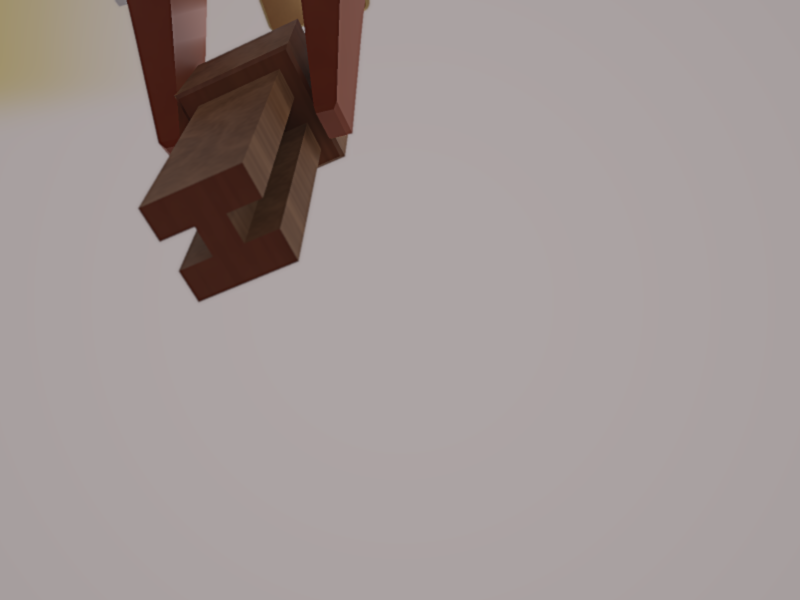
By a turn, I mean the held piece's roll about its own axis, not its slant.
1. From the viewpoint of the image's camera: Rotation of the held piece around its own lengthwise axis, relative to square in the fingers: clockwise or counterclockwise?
counterclockwise
